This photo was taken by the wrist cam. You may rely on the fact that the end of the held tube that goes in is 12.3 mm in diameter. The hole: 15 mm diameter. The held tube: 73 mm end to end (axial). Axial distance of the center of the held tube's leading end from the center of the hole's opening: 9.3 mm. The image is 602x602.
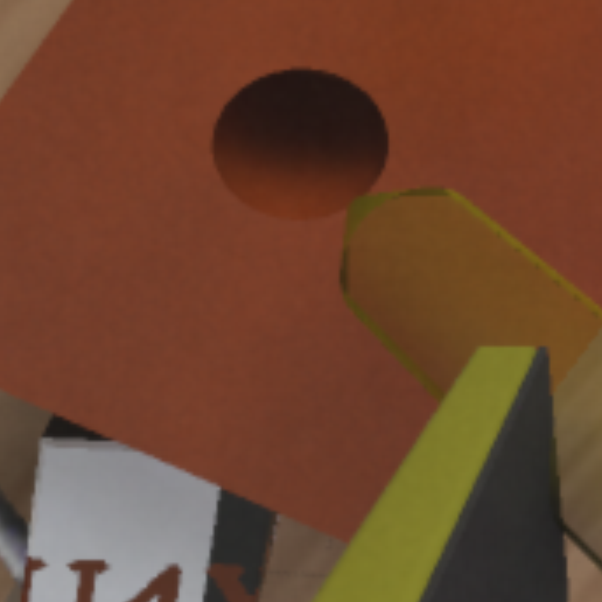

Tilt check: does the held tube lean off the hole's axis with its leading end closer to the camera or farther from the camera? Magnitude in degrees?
11° farther
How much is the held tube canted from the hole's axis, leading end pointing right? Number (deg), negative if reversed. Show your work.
Leading end at (363, 211)
30 mm back along its center line: (517, 353)
If it were straight, that would be at (315, 411)
The difference has a component of 181.5 px right
At about 14.25 px/mm, that's 181.5 / 14.25 = 12.7 mm
Its rear end leans asin(12.7 / 30) = 25° that way, so its leading end points left
Answer: -25
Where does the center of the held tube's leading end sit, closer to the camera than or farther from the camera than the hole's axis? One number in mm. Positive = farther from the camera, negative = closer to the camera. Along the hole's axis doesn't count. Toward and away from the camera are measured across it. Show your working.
Leading end at (363, 211), hole at (301, 145)
Gap along the axis ≈ 9.3 mm
Pushed straight in, it lands at (374, 164)
Its miss has a component of 5.0 px farther from the camera
Scale that way ≈ 10.18 px/mm
Offset = 5.0 / 10.18 = 0.5 mm
Answer: 0.5
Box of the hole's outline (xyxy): [212, 69, 388, 219]
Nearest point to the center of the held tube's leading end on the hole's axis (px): (285, 192)
